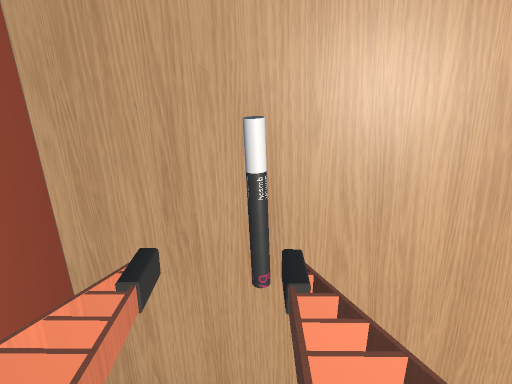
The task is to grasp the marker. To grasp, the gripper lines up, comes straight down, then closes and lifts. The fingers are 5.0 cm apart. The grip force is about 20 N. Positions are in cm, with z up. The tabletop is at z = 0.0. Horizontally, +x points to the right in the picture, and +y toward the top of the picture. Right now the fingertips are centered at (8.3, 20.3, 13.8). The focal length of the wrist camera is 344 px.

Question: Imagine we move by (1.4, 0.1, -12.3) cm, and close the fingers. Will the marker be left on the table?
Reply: Yes

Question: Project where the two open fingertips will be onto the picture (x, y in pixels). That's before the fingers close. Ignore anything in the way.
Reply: (223, 175) and (290, 176)

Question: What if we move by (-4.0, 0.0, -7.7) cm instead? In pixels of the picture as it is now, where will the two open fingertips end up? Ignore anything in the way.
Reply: (128, 197) and (209, 198)

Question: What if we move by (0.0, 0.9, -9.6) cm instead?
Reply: (197, 175) and (272, 175)

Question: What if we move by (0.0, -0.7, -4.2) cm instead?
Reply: (182, 231) and (276, 232)

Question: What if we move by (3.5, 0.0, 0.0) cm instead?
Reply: (244, 260) and (366, 261)

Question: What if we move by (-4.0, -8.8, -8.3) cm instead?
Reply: (146, 309) and (215, 309)

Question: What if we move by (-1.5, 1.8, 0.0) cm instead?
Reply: (117, 220) and (244, 221)

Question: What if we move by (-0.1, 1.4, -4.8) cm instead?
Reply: (180, 191) and (274, 191)

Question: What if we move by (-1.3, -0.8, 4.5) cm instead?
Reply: (76, 363) and (245, 365)
